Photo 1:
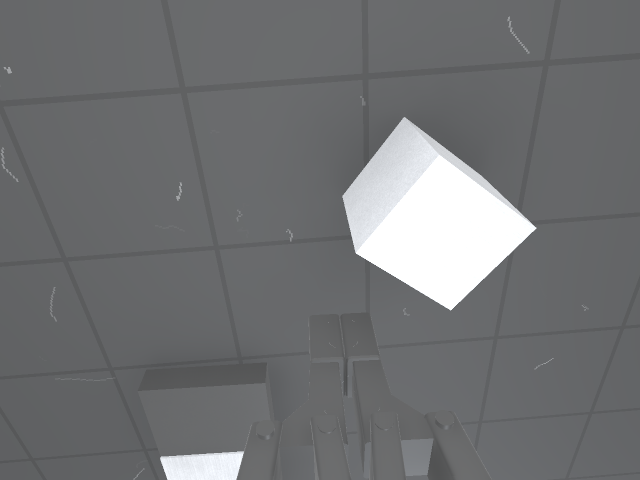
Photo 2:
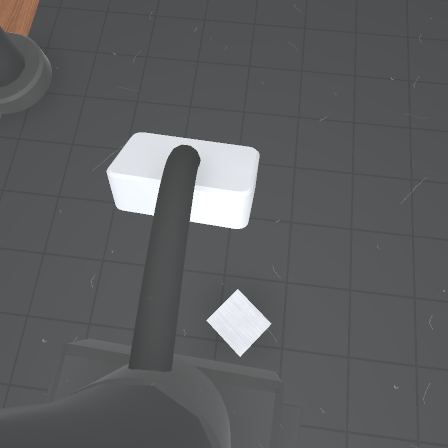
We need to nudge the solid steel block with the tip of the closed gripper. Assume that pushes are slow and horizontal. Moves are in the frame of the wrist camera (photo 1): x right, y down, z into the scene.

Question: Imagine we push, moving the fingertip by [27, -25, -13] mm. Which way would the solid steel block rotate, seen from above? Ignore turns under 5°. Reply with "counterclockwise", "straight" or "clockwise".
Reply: counterclockwise

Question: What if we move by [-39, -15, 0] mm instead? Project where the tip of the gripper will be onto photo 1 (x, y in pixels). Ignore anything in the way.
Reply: [227, 288]
